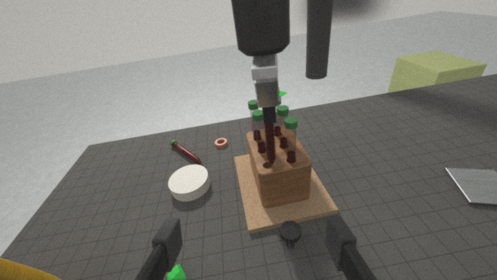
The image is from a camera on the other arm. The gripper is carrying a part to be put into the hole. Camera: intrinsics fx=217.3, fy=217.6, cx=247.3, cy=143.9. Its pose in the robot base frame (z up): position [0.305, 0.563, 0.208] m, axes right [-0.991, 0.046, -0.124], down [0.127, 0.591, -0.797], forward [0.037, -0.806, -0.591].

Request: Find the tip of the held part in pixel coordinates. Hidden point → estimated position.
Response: (272, 164)
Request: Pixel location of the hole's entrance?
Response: (267, 165)
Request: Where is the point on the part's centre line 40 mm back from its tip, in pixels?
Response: (269, 130)
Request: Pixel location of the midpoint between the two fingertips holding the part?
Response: (269, 115)
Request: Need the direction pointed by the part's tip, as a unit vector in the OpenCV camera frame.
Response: [0.12, 0.80, 0.59]
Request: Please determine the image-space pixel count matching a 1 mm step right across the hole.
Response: 1.0
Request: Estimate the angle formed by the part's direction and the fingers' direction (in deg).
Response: 0°
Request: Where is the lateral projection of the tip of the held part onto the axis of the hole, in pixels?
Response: (267, 164)
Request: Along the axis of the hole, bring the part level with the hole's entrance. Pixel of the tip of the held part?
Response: (272, 165)
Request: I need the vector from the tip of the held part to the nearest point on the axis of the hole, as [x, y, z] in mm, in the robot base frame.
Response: [4.4, -0.9, 0.0]
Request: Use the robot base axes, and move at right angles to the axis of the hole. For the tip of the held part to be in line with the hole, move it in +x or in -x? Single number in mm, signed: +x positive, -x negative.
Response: 4
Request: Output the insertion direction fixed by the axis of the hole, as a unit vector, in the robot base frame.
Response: [0.00, 0.00, -1.00]
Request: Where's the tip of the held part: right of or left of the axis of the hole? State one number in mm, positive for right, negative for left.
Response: 4
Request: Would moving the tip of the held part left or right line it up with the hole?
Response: Left
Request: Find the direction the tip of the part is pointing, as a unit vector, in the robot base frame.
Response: [0.00, 0.00, -1.00]
